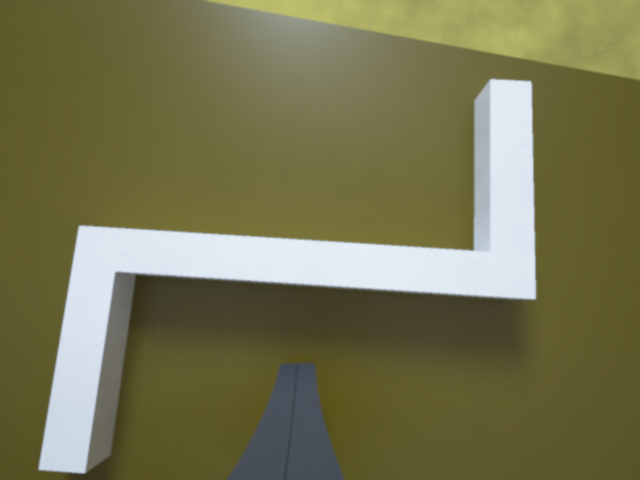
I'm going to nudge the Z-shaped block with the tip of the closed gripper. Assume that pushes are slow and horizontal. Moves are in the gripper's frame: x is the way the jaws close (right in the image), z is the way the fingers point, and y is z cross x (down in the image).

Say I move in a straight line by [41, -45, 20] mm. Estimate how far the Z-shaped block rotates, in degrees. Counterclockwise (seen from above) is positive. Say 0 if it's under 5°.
10
